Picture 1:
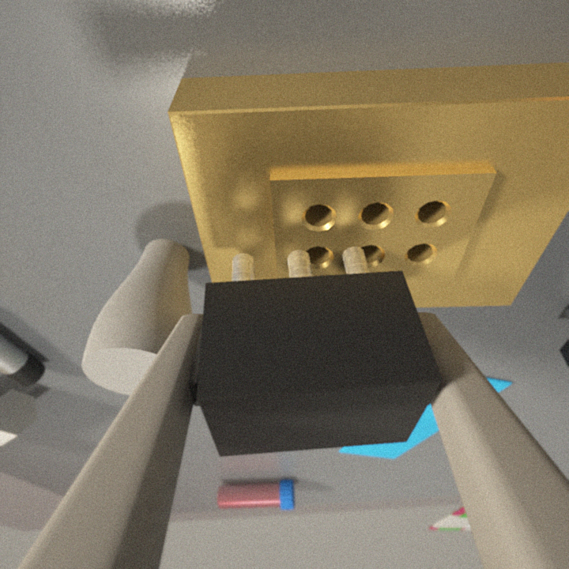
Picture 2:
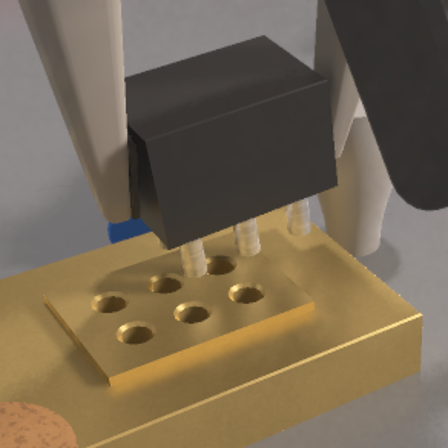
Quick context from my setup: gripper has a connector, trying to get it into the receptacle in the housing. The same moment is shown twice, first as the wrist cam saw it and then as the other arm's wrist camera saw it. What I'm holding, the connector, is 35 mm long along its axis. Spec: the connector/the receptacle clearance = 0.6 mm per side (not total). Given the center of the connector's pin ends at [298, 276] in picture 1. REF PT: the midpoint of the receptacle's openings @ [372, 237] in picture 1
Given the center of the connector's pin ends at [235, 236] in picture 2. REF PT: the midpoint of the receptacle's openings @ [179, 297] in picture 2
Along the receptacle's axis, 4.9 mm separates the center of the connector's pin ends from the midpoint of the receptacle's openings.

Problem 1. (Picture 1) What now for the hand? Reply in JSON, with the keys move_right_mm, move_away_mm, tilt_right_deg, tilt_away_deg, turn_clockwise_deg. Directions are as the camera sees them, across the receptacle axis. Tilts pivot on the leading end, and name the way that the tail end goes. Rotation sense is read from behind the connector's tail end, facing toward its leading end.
{"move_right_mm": 17.5, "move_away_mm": -4.6, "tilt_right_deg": -4, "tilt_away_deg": -1, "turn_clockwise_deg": -1}
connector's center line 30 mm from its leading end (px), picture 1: [314, 399]
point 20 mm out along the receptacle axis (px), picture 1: [387, 308]
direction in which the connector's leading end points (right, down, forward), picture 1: [-0.07, -0.74, 0.67]
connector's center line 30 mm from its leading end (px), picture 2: [213, 105]
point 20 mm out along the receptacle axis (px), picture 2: [168, 210]
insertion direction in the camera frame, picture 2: [-0.03, 0.78, 0.63]
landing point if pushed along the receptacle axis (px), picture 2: [236, 256]
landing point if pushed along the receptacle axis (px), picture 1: [297, 261]
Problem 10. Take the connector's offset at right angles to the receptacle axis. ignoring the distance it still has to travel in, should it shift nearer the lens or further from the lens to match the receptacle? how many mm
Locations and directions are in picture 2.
nearer the lens, 13.1 mm
